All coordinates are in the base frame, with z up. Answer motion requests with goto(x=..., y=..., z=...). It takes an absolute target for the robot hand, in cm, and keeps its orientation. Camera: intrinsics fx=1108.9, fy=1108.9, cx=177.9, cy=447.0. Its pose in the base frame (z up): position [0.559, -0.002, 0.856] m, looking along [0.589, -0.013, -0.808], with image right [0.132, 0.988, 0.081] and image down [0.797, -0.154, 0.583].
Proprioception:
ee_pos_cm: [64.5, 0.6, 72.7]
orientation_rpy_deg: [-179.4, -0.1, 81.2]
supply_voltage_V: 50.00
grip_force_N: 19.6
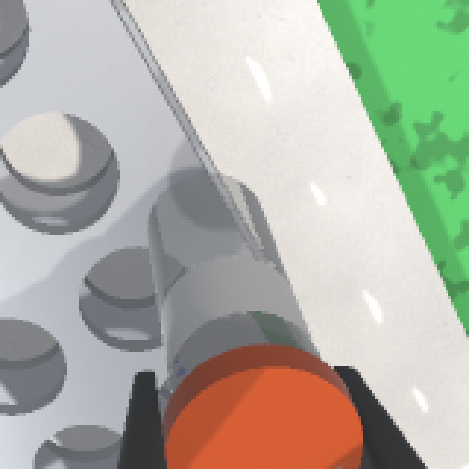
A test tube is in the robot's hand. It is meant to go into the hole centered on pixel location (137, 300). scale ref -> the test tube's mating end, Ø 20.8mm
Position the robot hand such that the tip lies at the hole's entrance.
goto(x=66.0, y=-0.8, z=72.1)
